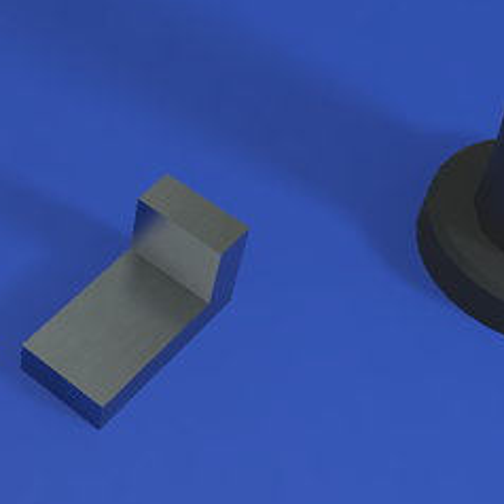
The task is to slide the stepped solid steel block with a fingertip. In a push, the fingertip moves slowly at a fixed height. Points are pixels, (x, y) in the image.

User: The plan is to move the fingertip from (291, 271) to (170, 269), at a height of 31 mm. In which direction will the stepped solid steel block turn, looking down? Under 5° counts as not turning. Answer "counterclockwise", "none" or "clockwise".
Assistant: counterclockwise
